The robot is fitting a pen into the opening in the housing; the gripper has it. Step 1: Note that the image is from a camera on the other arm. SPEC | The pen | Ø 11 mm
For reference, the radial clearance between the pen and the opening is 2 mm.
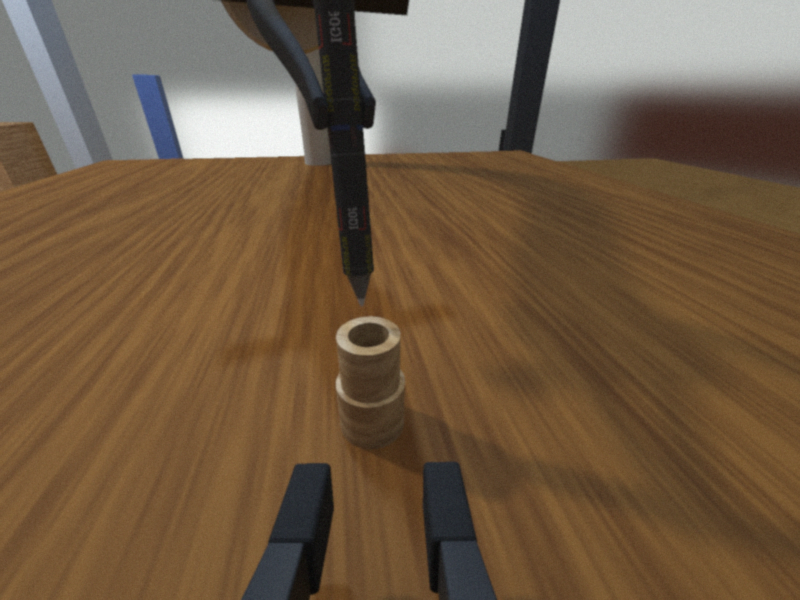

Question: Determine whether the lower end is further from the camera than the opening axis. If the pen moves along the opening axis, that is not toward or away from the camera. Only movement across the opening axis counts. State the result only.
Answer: Yes

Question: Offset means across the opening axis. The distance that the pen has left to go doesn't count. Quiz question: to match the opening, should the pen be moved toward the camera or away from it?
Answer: Toward it

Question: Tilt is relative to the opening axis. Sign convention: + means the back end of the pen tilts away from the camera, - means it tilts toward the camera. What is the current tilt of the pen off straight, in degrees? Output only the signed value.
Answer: +9.3

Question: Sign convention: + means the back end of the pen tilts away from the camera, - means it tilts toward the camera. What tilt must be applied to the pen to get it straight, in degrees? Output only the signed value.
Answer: -9.3

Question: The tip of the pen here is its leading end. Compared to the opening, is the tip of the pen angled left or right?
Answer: Right.

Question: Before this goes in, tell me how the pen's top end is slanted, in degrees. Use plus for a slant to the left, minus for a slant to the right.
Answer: +2.1°
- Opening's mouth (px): (368, 334)
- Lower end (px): (361, 305)
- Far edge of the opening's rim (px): (367, 322)
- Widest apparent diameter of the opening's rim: 41 px
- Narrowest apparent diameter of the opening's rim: 25 px
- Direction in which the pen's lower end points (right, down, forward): [0.05, 0.93, 0.36]
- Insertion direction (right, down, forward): [0.00, 0.86, 0.51]
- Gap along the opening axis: 8.1 mm
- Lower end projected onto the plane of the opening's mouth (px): (362, 323)
